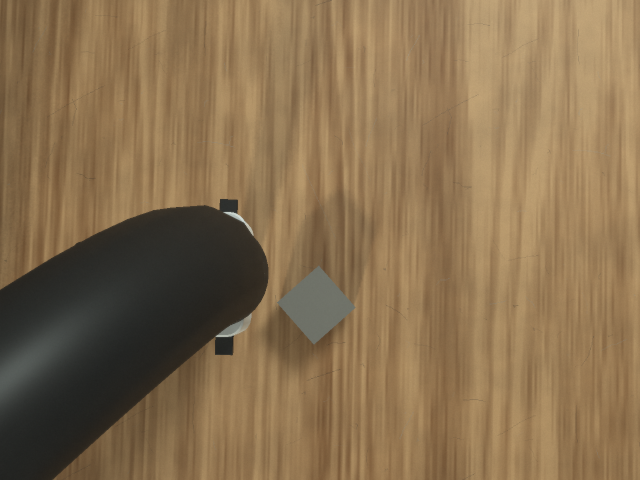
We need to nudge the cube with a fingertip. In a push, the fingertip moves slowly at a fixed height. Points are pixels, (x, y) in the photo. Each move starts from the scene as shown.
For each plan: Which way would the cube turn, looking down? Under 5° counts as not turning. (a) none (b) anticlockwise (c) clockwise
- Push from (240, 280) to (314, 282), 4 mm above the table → c
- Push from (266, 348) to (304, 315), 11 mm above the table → a
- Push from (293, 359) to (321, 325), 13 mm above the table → b
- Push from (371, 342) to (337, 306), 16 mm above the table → b
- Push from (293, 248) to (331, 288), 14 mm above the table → c
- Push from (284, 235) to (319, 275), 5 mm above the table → c
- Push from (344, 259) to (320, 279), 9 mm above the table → b
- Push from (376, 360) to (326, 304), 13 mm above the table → b
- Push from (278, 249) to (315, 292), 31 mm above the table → c
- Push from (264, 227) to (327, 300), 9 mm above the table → c
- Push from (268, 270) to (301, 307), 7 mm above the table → b
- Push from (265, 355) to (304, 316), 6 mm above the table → a
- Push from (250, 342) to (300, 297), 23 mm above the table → c
